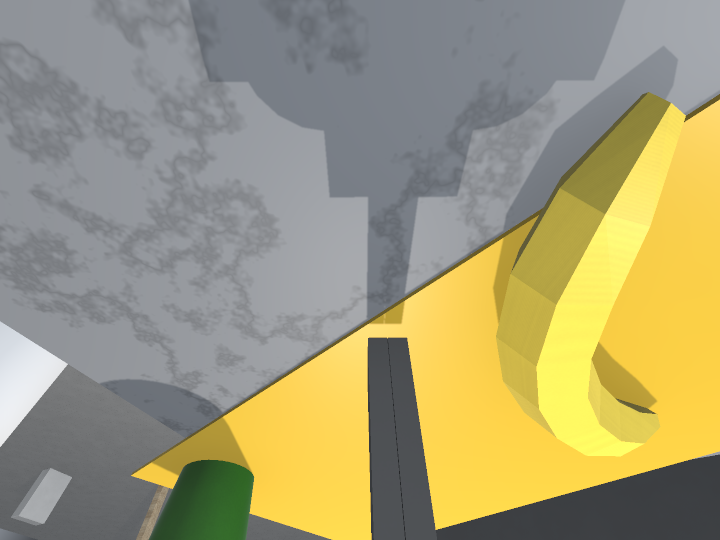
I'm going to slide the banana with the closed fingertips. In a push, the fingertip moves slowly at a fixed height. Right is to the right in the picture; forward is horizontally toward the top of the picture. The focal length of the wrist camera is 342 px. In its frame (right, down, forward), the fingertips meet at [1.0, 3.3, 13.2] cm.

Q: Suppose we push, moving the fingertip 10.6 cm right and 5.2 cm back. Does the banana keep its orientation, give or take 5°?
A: No.

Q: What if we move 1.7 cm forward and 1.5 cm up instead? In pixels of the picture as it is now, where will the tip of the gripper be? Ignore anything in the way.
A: [391, 359]

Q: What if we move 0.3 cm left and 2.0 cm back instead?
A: [376, 384]

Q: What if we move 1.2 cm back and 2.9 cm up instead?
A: [389, 446]

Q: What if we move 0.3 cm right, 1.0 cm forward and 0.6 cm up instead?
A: [395, 350]
